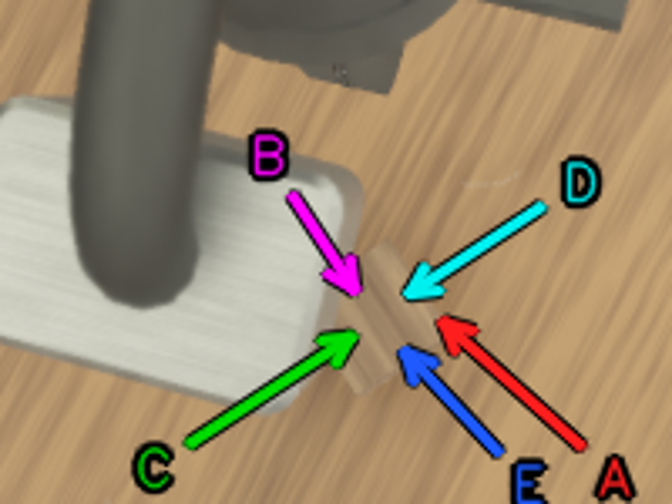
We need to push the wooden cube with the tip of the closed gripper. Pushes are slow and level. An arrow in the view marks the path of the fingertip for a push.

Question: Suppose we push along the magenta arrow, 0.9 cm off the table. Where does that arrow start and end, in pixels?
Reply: From [292, 196] to [354, 289]

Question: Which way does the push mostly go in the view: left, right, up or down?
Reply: down

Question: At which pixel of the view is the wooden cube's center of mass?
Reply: [375, 319]

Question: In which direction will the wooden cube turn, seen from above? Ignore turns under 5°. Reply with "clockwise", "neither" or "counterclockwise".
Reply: neither
